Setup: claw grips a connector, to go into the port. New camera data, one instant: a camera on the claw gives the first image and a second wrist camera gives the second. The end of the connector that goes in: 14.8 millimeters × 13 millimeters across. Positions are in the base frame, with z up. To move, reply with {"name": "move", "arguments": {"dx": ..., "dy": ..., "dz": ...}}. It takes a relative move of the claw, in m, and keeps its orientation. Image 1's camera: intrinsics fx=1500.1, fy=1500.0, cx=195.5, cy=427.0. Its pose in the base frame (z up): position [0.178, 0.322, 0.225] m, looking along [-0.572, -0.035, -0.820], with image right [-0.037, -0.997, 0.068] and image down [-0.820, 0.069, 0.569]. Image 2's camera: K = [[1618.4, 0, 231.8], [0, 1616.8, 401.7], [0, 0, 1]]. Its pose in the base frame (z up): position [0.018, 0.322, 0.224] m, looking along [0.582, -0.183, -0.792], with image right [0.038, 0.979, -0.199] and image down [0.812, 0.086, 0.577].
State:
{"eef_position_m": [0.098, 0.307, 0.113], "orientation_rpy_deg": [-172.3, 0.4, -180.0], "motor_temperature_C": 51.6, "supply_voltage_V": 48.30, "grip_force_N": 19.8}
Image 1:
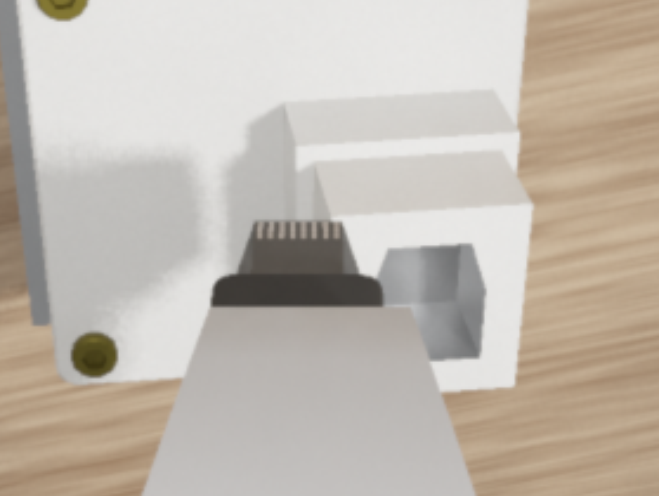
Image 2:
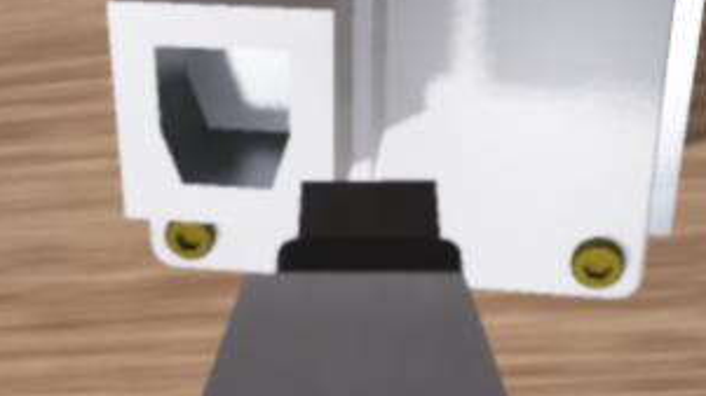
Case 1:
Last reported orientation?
[-172.3, 0.4, -180.0]
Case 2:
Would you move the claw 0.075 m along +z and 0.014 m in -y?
{"name": "move", "arguments": {"dx": 0.000, "dy": -0.014, "dz": 0.075}}
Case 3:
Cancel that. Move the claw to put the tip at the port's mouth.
{"name": "move", "arguments": {"dx": -0.009, "dy": -0.016, "dz": -0.008}}
